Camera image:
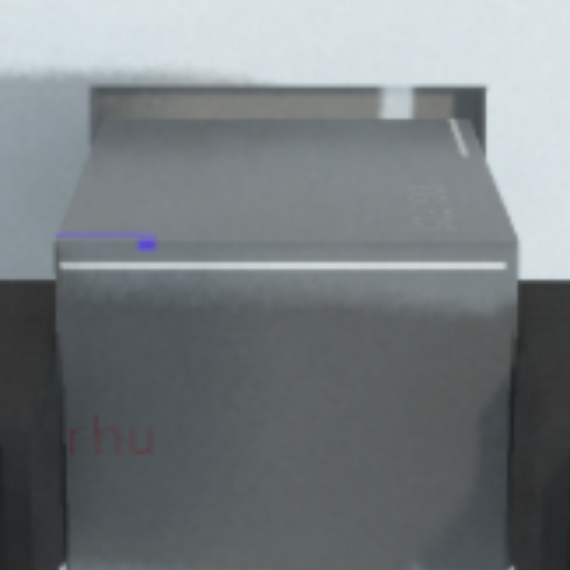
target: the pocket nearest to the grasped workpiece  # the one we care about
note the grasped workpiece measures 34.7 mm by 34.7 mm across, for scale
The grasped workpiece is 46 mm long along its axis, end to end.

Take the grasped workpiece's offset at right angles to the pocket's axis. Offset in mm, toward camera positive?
-1.3 mm

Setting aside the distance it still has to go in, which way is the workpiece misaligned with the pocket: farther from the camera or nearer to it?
Farther

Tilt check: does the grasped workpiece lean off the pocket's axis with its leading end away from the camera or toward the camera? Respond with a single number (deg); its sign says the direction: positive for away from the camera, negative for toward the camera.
0

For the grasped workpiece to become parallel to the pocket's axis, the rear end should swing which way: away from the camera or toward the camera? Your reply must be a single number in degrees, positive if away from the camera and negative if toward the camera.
0
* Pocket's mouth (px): (287, 276)
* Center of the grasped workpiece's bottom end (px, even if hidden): (286, 293)
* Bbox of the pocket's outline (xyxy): [88, 84, 487, 458]
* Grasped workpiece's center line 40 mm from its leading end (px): (286, 436)
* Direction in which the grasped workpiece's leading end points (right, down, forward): [0.00, -0.27, 0.96]
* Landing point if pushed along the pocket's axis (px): (286, 288)
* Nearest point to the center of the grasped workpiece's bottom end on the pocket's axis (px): (287, 281)
